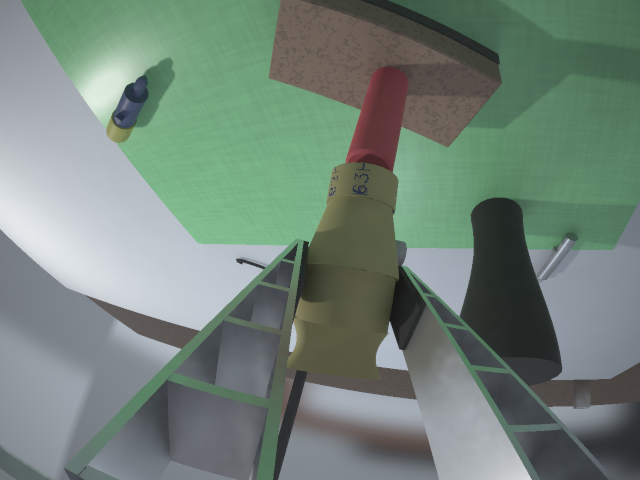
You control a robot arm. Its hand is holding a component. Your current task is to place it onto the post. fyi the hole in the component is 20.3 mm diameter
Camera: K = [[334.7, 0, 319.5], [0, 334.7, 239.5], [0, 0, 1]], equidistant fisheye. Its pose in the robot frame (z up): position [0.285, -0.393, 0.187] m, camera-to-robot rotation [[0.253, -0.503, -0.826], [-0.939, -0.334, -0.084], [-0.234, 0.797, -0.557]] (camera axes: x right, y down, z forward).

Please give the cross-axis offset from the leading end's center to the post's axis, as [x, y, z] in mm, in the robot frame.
[2.0, -0.1, 0.3]
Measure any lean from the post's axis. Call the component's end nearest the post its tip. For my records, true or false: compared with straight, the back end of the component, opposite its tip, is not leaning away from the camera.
False
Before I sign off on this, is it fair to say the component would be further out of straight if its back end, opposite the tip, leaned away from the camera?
Yes
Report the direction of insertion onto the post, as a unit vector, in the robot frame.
[0.16, 0.00, -0.99]
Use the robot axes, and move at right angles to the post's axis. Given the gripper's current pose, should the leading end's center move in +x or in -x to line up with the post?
+x
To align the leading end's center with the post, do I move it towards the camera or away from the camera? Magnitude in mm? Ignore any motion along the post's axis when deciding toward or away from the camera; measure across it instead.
towards, 2 mm
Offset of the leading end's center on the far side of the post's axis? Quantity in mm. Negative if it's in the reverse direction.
2
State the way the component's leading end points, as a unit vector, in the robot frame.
[0.37, 0.14, -0.92]
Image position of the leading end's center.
(365, 177)
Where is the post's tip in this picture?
(368, 167)
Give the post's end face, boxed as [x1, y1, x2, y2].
[348, 153, 389, 181]
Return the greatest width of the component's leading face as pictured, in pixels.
67 px
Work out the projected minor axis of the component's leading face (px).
26 px
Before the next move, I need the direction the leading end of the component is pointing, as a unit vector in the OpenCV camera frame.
[0.18, -0.97, 0.19]
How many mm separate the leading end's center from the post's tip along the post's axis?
4 mm
